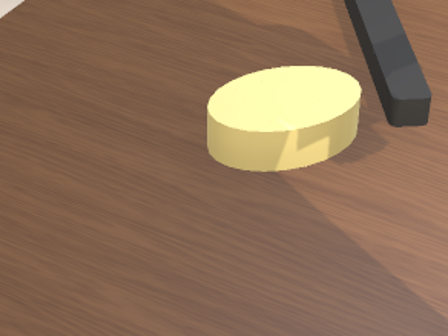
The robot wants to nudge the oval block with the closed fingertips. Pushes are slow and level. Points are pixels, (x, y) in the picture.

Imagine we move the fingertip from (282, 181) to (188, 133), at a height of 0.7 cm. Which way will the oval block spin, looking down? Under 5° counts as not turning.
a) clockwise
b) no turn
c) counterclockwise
a
